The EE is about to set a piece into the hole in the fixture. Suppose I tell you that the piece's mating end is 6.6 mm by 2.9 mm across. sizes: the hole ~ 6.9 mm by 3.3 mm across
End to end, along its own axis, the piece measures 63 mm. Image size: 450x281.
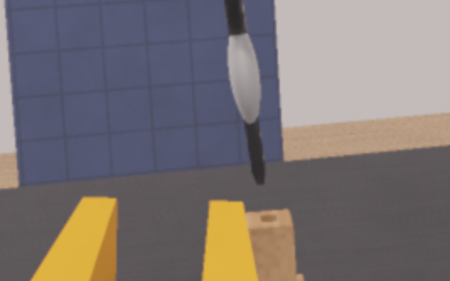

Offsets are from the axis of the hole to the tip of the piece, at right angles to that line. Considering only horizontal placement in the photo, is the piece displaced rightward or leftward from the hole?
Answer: It's displaced leftward.
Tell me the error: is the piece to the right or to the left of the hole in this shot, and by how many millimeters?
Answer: To the left, 1.2 millimeters
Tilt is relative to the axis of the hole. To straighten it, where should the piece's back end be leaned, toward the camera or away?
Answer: It should be leaned away from the camera.
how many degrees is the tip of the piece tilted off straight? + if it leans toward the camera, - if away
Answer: -8°
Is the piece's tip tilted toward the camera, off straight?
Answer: No.
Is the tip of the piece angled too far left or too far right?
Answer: Too far right
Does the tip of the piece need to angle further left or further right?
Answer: Further left
